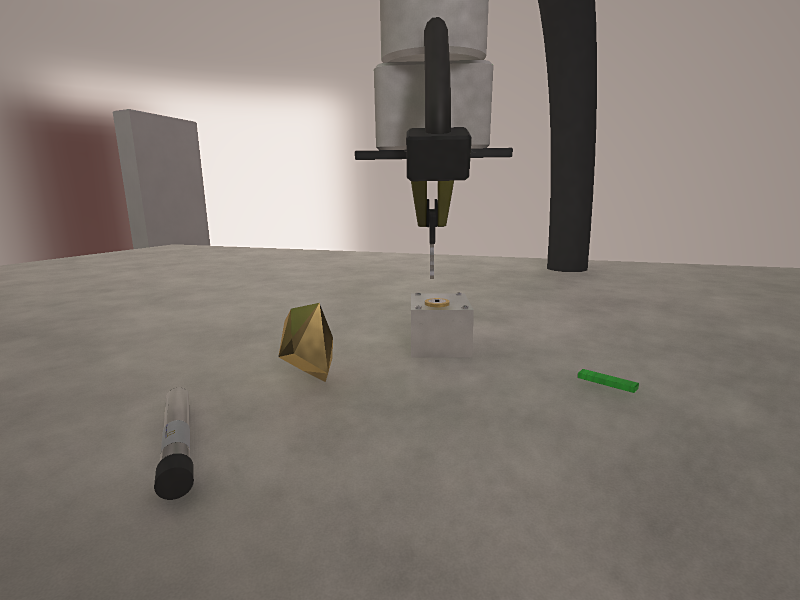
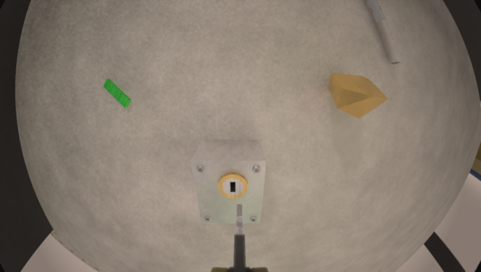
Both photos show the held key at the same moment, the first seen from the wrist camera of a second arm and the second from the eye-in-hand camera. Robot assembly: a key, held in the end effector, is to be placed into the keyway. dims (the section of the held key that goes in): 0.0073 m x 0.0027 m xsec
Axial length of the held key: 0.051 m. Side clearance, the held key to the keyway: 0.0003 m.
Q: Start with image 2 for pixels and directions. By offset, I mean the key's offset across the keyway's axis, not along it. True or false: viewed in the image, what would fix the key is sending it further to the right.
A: False
